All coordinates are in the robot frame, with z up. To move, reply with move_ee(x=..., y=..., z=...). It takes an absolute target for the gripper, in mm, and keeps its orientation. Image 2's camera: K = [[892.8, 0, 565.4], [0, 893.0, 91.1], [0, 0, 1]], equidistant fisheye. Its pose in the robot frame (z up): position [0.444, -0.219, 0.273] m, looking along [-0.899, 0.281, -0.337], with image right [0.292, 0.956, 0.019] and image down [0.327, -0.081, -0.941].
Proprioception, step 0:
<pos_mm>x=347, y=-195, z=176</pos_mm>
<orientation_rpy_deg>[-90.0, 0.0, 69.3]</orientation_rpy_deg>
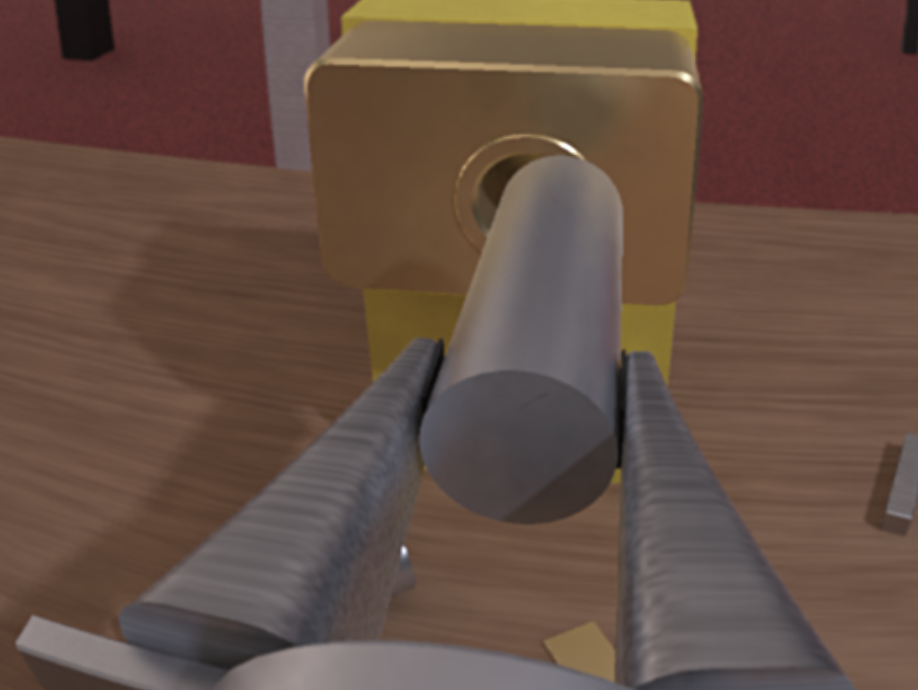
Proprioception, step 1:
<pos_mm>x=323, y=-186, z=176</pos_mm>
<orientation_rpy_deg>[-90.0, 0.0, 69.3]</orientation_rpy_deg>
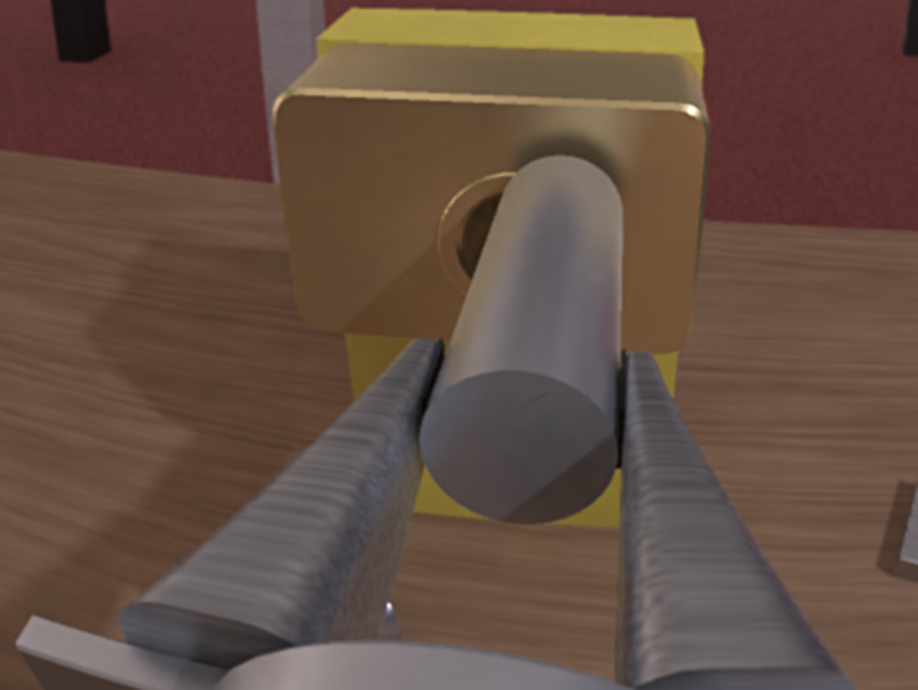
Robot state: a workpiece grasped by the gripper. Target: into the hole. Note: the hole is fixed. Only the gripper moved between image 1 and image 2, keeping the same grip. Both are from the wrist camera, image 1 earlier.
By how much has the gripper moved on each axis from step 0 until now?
x=-24, y=9, z=0
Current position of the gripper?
x=323, y=-186, z=176
